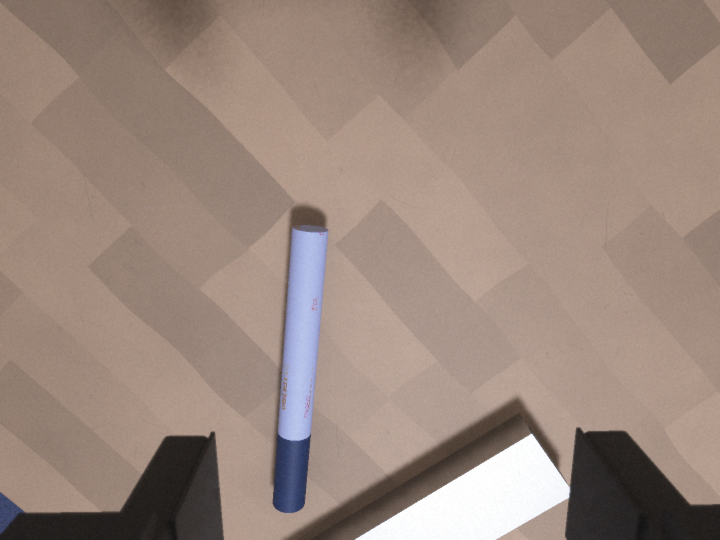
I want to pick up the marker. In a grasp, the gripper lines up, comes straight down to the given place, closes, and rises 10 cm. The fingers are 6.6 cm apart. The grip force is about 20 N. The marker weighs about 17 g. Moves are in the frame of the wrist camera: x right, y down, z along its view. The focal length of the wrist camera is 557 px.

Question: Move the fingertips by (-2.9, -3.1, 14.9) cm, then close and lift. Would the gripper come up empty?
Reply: No.

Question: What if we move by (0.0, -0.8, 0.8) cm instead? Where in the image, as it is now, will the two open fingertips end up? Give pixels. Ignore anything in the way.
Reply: (230, 432) and (554, 428)

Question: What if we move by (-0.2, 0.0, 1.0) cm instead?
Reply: (224, 468) and (544, 464)

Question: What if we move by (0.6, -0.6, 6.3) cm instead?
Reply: (293, 387) and (511, 384)
